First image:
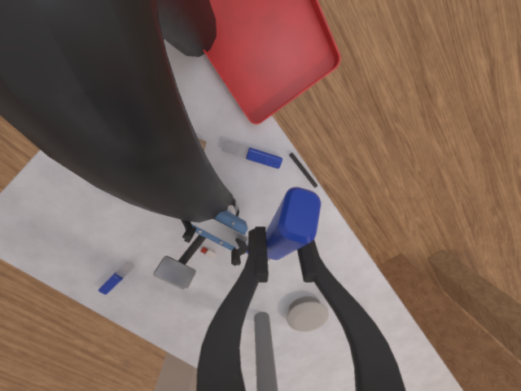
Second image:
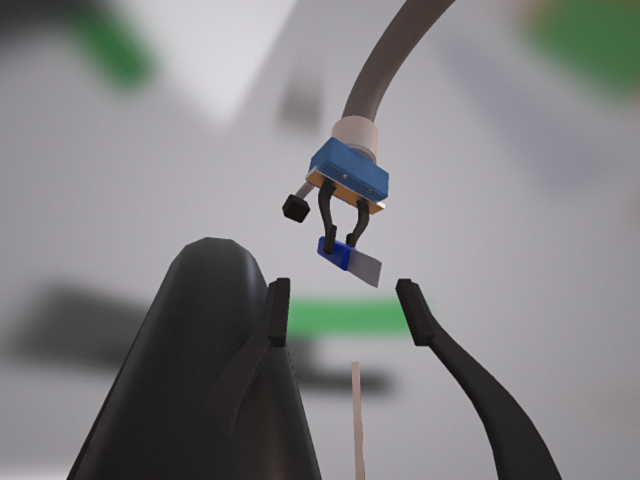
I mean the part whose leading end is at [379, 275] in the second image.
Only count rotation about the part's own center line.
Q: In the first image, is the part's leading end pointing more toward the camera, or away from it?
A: away
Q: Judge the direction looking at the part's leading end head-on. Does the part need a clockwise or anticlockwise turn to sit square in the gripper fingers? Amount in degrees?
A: 16 degrees clockwise
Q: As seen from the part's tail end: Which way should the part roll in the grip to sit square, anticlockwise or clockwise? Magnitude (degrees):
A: 16 degrees anticlockwise
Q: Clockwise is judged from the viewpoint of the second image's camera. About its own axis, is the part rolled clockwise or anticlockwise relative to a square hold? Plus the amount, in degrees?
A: 16 degrees anticlockwise
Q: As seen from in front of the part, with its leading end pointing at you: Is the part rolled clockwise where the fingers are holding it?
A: no
